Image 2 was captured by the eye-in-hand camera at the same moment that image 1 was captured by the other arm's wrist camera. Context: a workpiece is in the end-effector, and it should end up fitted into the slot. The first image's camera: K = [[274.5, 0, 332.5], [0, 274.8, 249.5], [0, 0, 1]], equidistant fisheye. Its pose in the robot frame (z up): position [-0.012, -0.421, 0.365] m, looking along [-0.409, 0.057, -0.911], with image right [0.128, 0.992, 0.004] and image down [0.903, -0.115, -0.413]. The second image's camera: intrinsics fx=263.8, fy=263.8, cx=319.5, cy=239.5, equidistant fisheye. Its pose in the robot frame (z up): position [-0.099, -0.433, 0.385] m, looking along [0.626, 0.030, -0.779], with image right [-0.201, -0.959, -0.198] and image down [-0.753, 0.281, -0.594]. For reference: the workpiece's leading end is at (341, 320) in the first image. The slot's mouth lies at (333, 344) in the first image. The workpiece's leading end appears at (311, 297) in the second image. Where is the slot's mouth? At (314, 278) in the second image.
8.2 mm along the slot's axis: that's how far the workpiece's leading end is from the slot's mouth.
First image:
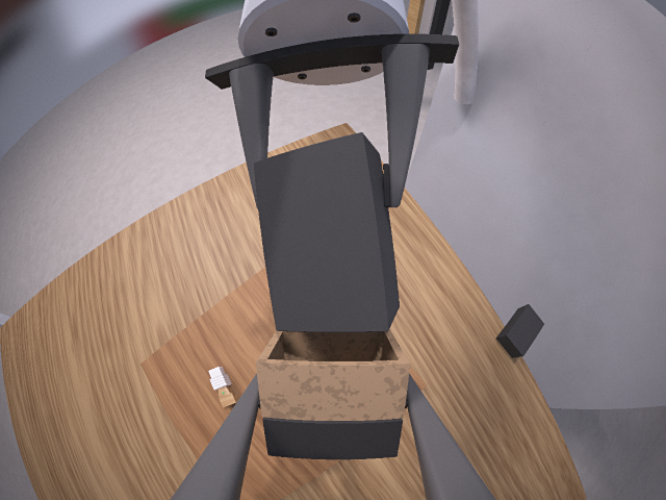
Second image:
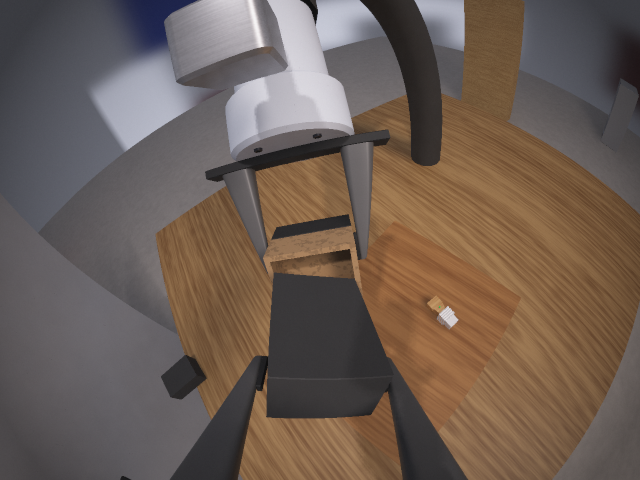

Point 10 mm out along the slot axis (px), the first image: (333, 320)
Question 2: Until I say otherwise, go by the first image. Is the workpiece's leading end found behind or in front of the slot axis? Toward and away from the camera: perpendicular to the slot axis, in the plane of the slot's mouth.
Behind
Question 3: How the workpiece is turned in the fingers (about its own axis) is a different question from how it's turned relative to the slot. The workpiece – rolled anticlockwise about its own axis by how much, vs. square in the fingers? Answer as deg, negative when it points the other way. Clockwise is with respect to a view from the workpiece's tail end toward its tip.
-9
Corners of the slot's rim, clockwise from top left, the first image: (283, 330), (384, 331), (398, 360), (267, 359)
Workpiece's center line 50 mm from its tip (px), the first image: (324, 196)
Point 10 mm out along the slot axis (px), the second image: (314, 288)
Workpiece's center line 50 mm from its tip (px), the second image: (321, 367)
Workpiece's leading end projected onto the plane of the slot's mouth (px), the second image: (312, 289)
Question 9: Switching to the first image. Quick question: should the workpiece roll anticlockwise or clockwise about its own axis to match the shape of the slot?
Anticlockwise
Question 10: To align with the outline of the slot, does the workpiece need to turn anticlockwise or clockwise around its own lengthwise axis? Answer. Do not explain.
Anticlockwise
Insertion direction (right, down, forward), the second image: [0.02, -0.43, 0.90]
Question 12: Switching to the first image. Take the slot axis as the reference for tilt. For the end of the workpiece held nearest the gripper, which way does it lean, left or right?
left
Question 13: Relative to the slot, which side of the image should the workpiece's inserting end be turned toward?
Left
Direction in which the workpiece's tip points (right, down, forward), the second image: [-0.11, -0.41, 0.91]
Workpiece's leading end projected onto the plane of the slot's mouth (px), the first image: (340, 338)
